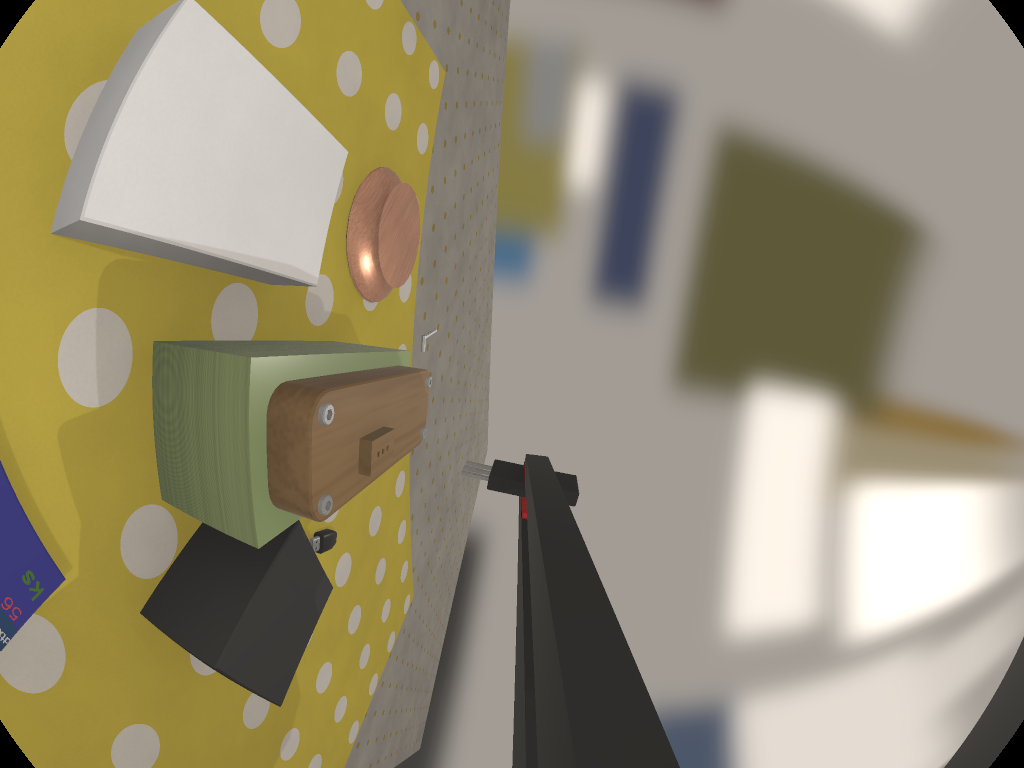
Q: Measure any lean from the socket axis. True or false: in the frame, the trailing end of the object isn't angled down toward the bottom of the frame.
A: False
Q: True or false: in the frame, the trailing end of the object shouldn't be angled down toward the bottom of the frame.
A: True
